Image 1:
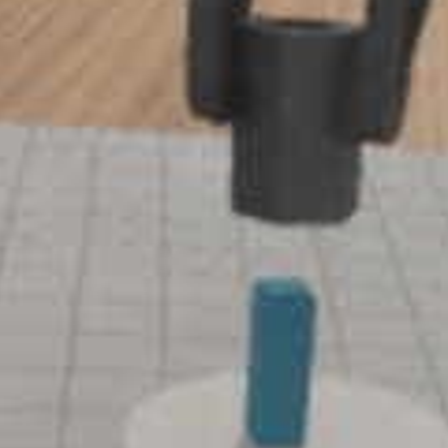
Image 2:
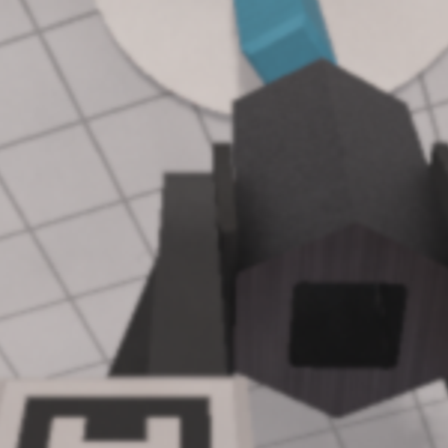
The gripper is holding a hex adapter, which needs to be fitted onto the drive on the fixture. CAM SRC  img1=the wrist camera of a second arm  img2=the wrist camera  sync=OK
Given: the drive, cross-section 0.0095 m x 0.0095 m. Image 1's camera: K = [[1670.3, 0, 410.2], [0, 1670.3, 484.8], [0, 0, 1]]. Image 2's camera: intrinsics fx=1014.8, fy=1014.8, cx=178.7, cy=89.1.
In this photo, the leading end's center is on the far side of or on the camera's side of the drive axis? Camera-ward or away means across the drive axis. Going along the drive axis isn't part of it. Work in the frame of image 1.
Camera's side

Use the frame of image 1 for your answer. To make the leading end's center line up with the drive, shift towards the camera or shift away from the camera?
Away

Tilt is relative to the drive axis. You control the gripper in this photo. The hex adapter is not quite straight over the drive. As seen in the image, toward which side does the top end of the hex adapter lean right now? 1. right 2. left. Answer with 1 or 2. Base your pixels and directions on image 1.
2

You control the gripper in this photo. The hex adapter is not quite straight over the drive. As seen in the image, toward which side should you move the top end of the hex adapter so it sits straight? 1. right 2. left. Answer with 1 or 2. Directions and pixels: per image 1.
1

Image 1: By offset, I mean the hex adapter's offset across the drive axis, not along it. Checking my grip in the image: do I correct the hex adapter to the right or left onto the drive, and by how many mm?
Left, 0.7 mm

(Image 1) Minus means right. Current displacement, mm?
-0.7 mm

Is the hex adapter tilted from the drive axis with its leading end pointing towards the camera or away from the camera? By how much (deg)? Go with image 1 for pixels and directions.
5.1 deg towards

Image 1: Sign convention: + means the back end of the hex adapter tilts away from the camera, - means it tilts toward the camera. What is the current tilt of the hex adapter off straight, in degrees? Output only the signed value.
+5.1

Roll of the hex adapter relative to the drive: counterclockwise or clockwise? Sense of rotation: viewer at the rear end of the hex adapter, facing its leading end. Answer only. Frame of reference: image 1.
Clockwise

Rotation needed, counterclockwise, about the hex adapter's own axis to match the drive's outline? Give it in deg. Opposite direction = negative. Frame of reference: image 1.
+32.3
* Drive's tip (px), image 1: [285, 285]
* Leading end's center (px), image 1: [295, 212]
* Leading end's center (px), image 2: [316, 143]
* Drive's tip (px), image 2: [290, 61]
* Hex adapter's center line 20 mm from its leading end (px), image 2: [333, 251]
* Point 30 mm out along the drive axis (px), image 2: [326, 216]
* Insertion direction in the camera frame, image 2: [-0.03, -0.54, 0.84]
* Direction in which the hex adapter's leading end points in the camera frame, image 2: [0.03, -0.48, 0.88]
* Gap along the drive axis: 14.4 mm
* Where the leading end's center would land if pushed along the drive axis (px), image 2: [300, 77]
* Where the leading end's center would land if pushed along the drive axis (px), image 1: [289, 291]
